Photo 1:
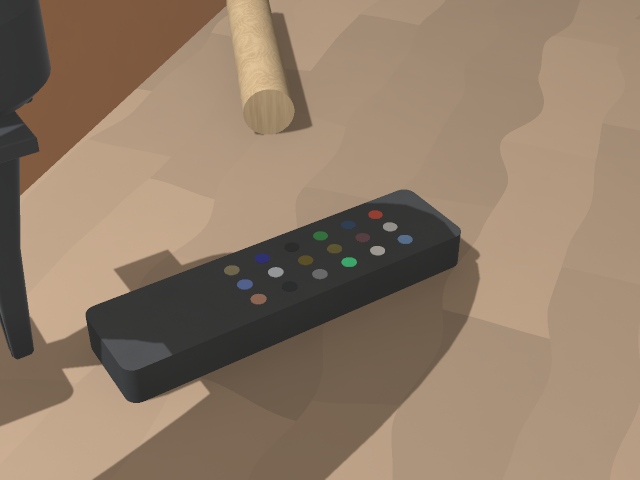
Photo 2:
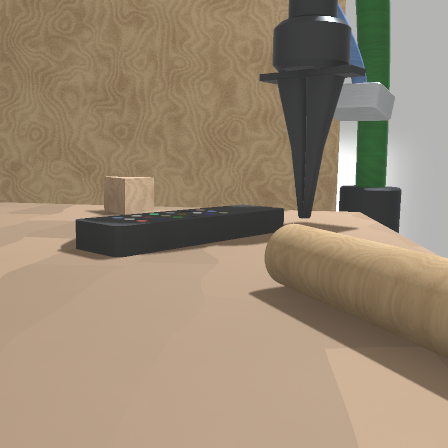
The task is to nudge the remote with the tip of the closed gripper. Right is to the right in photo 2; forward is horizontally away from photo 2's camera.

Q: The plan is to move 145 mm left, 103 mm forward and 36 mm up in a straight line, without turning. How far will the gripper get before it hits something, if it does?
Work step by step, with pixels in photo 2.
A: Path of the gripper's tip: [304, 218] to [153, 169]
Height above the table: 9 mm to 45 mm
Nothing is in the way.
Answer: All the way
